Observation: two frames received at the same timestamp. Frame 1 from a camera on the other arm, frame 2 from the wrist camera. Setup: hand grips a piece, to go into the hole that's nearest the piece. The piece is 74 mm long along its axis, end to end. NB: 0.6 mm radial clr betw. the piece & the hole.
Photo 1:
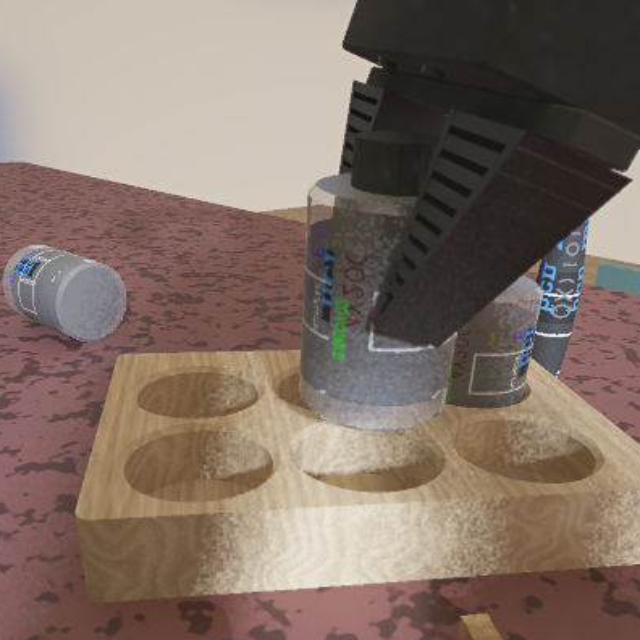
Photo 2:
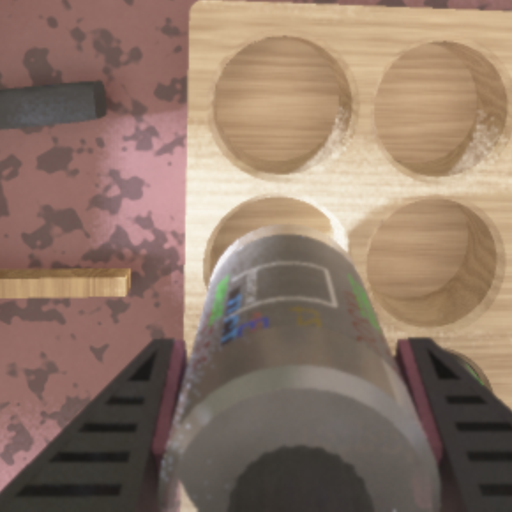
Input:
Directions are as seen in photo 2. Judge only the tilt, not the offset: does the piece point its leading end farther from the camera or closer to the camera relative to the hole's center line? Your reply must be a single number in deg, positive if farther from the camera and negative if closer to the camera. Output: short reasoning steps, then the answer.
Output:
If it were straight, the piece would be seen about 30° from end-on
It's seen about 29° from end-on
Its back end leans 30 - 29 = 1° closer to the camera, so its leading end points farther from the camera
Answer: 1

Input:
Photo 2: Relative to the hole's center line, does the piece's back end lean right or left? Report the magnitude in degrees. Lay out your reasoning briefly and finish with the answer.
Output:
Leading end at (285, 295)
50 mm back along its center line: (295, 446)
If it were straight, that would be at (315, 446)
The difference has a component of 19.7 px left
At about 5.68 px/mm, that's 19.7 / 5.68 = 3.5 mm
Its back end leans asin(3.5 / 50) = 4° that way, so its leading end points right
Answer: Left, 4 deg
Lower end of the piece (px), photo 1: (370, 398)
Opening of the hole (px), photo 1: (366, 451)
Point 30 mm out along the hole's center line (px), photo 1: (374, 362)
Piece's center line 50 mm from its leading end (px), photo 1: (388, 232)
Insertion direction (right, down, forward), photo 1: [-0.03, 0.89, 0.45]
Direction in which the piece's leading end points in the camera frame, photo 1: [-0.04, 0.86, 0.52]
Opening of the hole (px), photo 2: (278, 266)
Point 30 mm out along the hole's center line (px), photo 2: (288, 320)
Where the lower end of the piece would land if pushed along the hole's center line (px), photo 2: (279, 266)
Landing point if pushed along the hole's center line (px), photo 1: (366, 450)
